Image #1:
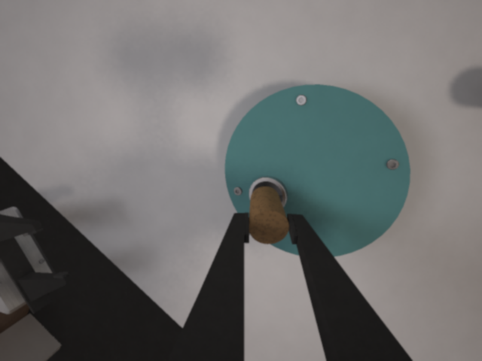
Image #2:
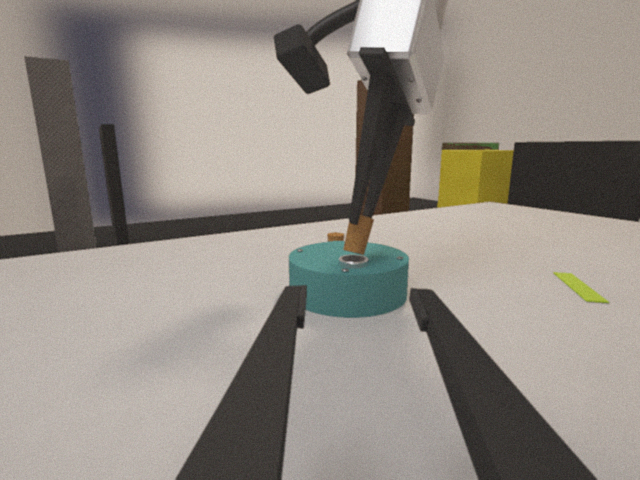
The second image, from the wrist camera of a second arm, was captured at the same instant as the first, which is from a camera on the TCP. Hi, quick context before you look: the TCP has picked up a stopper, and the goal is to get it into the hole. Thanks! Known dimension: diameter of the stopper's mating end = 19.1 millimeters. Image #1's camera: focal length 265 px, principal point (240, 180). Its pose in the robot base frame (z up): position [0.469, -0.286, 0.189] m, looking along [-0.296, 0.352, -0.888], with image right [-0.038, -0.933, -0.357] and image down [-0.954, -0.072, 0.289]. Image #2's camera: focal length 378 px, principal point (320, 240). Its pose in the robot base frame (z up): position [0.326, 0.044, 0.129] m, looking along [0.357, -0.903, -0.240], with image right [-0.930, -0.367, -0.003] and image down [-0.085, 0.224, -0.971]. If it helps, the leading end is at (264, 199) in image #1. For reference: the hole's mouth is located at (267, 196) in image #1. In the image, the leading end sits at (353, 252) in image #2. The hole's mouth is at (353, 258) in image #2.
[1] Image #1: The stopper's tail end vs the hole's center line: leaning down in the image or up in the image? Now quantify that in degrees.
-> down, 7°
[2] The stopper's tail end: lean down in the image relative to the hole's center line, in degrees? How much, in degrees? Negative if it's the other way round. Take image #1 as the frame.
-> 7
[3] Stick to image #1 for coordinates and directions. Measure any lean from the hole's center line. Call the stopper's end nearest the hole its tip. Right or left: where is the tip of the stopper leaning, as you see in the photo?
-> left
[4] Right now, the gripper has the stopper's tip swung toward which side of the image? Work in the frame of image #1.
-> Left
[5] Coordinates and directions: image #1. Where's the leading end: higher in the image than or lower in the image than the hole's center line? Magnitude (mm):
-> higher, 0.1 mm
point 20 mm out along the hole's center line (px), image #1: (257, 208)
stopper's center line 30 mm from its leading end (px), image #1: (268, 228)
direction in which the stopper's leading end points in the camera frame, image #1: [0.01, -0.42, 0.91]
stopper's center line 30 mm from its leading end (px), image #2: (362, 217)
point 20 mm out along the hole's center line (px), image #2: (353, 234)
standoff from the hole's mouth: 5.1 mm
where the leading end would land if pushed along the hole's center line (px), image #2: (353, 258)
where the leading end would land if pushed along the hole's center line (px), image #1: (267, 196)
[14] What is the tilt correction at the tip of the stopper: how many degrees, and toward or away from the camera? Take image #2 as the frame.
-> 17° away from the camera
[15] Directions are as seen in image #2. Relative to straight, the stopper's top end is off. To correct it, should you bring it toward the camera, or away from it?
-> toward
